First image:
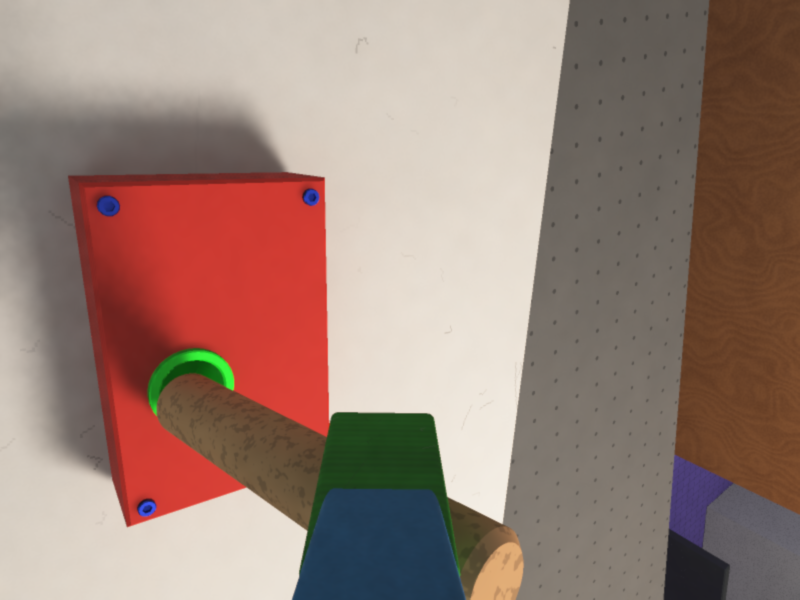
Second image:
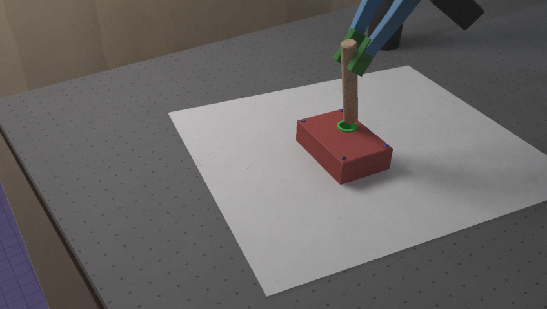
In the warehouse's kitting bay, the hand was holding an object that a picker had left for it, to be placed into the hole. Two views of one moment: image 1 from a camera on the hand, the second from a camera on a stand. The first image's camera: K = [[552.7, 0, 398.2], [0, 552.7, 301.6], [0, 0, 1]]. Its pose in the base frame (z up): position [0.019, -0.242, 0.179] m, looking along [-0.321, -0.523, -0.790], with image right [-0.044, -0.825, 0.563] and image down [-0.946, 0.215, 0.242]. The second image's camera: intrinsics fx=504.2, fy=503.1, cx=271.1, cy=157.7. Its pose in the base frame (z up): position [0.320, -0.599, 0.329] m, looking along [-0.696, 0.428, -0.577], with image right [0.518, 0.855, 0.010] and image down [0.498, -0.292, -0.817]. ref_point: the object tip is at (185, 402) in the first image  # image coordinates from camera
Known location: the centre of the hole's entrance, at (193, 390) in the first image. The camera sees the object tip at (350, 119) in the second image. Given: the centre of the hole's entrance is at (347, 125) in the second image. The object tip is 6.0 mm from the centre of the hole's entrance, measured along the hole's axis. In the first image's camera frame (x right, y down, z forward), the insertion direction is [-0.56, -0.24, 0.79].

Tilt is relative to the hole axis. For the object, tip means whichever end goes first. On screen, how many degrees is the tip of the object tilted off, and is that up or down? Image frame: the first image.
4°, down

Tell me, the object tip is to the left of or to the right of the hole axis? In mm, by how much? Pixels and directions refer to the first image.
4 mm left

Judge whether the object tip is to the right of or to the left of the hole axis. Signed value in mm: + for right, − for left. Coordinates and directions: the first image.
-4

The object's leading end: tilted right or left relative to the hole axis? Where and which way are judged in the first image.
Left

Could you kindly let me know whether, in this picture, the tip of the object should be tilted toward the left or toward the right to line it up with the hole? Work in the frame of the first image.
The tip should be tilted toward the right.
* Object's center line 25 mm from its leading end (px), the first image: (231, 430)
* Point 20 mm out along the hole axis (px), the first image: (215, 419)
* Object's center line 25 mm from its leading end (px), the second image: (350, 102)
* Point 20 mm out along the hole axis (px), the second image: (349, 110)
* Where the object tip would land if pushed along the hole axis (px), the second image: (350, 124)
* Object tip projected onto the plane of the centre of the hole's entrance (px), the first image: (179, 393)

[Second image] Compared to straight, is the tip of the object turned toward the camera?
No

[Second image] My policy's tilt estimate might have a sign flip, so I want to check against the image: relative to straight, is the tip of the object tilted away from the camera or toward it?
The tip is tilted away from the camera.
